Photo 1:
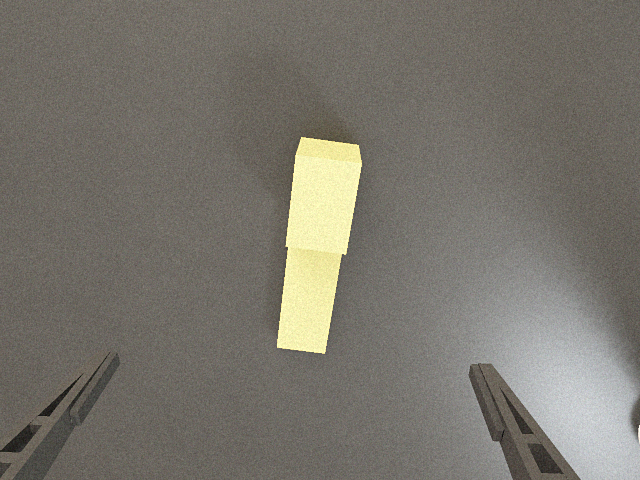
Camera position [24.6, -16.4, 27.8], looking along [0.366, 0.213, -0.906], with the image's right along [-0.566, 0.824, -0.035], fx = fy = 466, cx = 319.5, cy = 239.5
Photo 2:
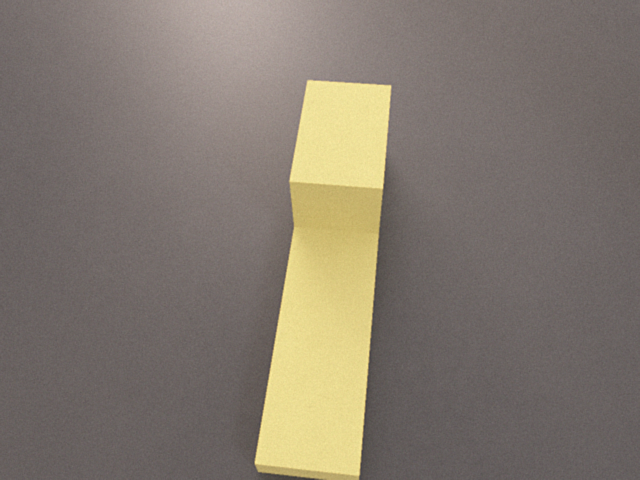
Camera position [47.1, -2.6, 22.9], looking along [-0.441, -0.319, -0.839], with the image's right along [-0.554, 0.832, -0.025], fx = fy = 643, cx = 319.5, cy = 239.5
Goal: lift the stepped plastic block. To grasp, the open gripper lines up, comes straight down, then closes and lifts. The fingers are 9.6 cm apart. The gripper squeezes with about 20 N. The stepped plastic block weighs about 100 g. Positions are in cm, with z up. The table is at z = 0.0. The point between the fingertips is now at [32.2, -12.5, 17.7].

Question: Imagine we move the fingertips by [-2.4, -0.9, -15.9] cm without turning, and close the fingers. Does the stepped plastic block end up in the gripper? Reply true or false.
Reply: false

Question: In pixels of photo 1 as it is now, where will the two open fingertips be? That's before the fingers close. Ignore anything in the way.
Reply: [241, 138] and [413, 142]

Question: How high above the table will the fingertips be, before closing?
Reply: 1.8 cm
